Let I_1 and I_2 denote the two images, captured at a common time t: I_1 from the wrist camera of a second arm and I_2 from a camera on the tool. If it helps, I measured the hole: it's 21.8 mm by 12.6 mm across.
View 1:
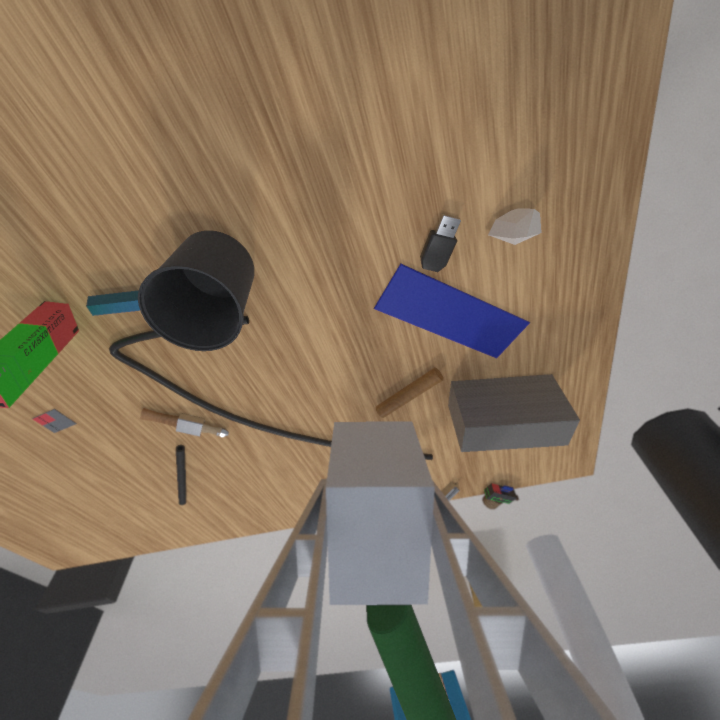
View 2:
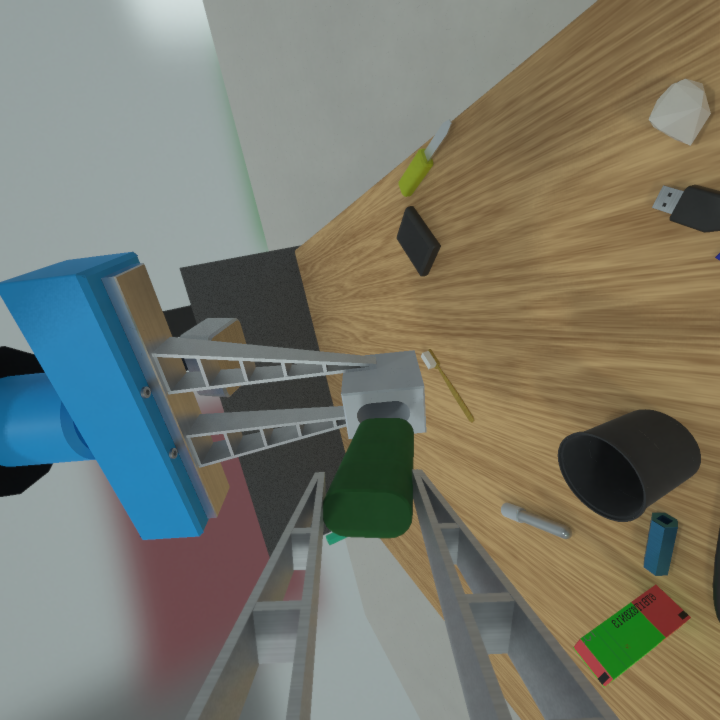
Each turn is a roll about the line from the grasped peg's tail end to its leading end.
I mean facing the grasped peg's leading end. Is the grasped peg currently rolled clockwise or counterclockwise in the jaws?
clockwise
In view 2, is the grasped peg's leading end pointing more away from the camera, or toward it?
away
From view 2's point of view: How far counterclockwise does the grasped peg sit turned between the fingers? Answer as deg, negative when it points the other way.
3
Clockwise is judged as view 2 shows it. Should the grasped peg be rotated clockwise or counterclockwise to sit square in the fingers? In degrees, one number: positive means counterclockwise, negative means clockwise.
-3
